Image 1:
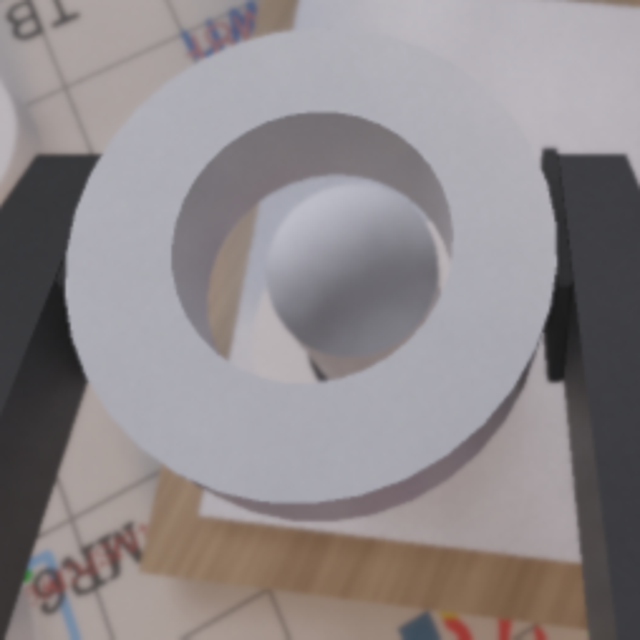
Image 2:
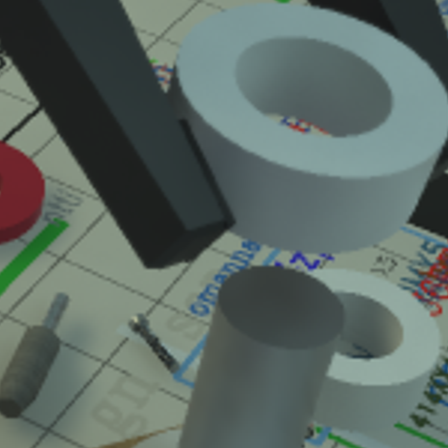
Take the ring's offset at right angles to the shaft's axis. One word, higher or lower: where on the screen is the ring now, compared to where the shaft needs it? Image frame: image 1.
lower

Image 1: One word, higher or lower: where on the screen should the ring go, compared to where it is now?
higher

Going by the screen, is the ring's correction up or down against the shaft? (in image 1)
The correction is up on the screen.

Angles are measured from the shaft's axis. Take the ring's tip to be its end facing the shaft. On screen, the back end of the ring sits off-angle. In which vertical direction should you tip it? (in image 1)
Down
